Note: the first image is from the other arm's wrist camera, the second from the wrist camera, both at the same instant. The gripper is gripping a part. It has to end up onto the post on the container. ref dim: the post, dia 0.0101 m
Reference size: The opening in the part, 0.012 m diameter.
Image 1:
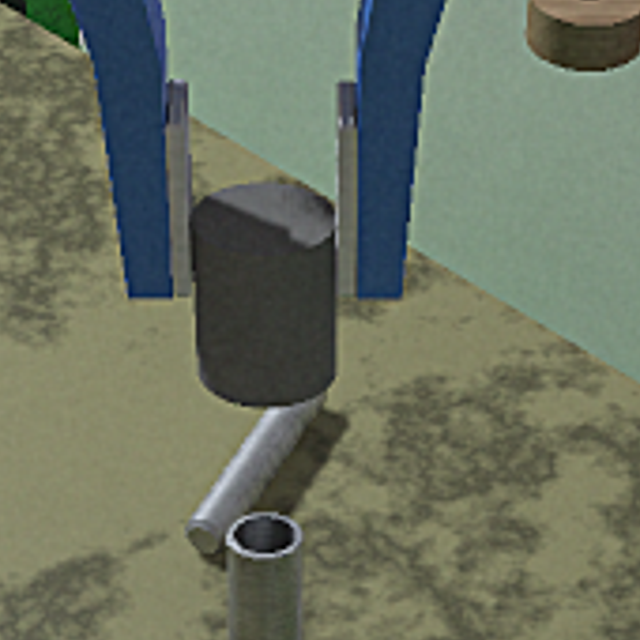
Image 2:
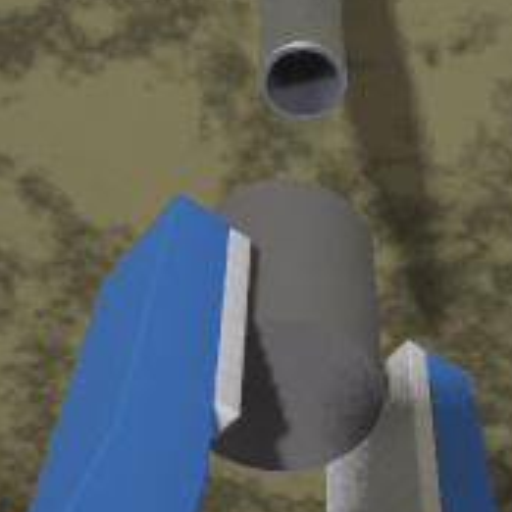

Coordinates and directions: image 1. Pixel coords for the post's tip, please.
[265, 534]

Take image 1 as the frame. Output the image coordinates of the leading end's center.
[267, 370]

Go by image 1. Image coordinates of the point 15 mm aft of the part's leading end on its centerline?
[265, 263]

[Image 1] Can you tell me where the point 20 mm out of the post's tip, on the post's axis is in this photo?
[264, 407]

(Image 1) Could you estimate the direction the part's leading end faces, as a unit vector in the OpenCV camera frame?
[-0.03, 0.76, 0.65]

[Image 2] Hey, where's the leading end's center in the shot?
[284, 252]

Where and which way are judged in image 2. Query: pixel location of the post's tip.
[302, 83]

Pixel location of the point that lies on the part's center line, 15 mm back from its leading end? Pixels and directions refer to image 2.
[282, 353]

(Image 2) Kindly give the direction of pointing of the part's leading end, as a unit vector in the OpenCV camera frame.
[0.05, -0.59, 0.81]

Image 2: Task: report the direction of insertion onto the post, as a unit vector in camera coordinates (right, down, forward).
[0.03, -0.59, 0.80]

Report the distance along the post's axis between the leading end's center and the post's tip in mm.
28 mm

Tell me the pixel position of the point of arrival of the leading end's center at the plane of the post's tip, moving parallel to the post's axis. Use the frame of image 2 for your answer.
[284, 110]

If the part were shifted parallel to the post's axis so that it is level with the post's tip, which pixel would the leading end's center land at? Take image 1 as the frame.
[268, 553]

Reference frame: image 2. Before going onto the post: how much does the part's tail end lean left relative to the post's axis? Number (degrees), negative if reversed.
0.9

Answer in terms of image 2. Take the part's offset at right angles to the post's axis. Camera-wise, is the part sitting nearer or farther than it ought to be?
farther

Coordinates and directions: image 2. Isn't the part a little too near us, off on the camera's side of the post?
No

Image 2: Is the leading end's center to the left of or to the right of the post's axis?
Left

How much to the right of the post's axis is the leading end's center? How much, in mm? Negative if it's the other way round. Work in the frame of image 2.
-2

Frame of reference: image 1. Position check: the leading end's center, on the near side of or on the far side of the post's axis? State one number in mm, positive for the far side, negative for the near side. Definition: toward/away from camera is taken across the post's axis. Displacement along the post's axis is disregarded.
-4

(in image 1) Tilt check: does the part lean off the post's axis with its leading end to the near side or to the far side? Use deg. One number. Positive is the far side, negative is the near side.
0.4
